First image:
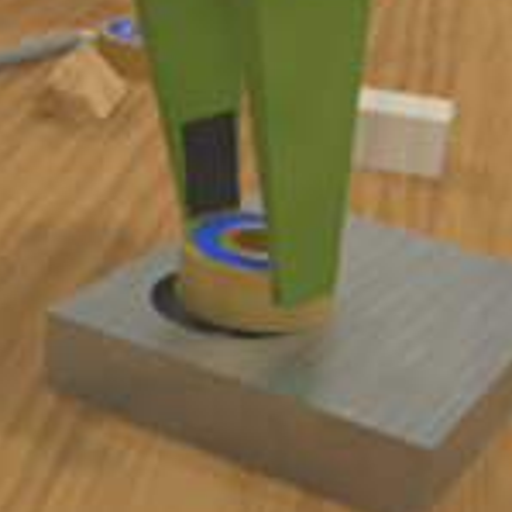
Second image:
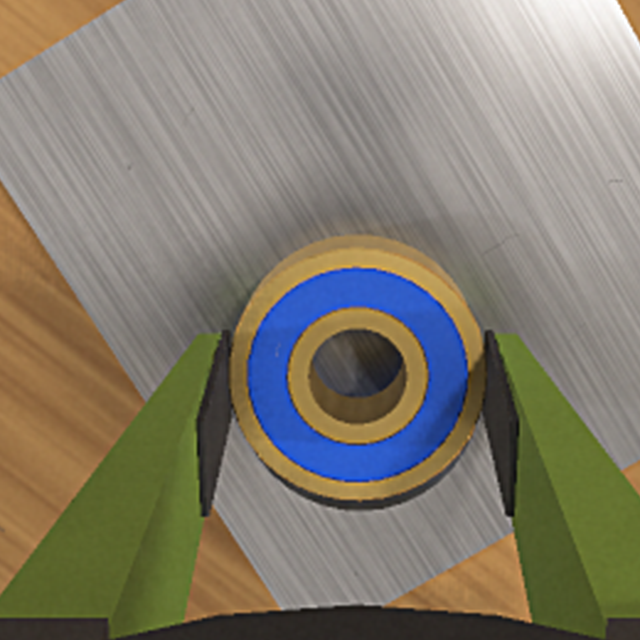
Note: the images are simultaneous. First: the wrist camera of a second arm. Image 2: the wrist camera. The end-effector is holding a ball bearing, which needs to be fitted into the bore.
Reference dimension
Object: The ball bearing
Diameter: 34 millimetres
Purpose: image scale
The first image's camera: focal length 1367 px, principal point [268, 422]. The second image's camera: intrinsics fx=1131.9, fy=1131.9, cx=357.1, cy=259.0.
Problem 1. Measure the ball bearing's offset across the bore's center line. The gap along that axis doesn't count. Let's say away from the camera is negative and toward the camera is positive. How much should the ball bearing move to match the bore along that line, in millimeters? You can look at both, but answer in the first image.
+3.6 mm
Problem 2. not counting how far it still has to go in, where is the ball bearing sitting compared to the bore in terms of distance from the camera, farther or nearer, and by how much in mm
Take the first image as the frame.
farther, 3.6 mm
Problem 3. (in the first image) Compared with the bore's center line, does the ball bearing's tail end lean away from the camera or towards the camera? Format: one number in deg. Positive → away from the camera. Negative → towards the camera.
0
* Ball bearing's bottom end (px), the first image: [255, 295]
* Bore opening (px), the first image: [230, 300]
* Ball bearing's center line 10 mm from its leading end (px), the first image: [260, 252]
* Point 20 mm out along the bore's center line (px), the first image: [240, 212]
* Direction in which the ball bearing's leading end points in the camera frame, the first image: [-0.10, 0.86, 0.51]
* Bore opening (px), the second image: [359, 395]
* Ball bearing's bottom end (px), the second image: [357, 353]
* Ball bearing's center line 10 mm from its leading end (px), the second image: [357, 371]
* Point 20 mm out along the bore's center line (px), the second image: [359, 438]
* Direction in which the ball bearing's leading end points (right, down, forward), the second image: [0.00, -0.16, 0.99]
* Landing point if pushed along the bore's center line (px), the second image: [357, 353]
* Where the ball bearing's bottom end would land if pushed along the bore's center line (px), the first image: [255, 296]
